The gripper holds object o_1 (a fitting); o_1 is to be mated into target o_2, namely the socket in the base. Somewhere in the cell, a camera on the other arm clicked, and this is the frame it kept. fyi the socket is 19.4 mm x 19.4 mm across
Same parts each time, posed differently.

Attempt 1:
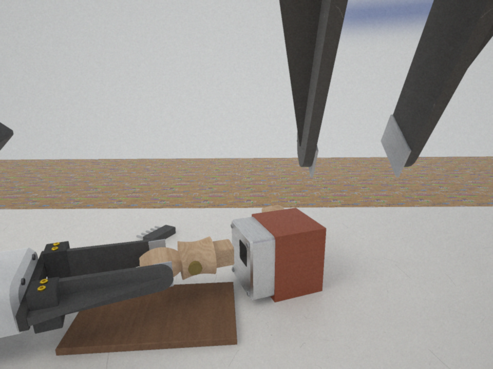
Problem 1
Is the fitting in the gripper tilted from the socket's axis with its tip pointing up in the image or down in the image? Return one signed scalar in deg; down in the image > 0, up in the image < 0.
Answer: 0
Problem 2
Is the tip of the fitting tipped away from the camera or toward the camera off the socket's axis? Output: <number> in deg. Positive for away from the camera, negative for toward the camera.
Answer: -2
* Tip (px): (231, 251)

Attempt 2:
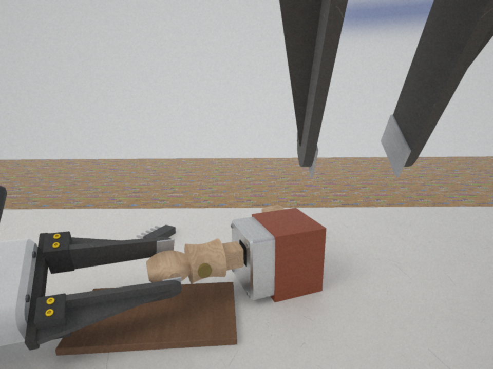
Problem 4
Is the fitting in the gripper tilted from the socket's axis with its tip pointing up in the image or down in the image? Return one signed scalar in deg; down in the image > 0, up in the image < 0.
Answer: 0
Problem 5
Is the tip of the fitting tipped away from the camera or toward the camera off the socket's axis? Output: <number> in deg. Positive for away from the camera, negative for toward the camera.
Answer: 0
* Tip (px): (240, 253)
